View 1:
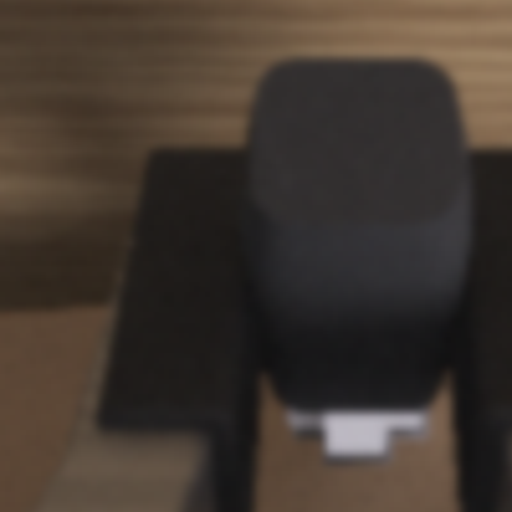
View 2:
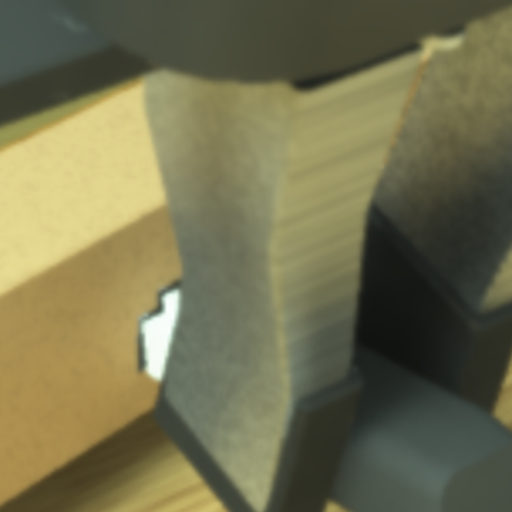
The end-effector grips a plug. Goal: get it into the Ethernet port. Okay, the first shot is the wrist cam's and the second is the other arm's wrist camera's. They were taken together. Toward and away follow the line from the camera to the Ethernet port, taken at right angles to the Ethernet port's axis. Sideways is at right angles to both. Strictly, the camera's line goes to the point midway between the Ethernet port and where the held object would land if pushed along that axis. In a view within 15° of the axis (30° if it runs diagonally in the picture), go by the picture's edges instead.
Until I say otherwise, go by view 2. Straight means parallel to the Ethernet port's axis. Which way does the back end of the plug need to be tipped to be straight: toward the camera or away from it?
The back end needs to be tipped away from the camera.
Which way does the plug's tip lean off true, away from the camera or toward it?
Away
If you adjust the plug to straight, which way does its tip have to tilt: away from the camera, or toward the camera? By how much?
Toward the camera, 17.5 degrees
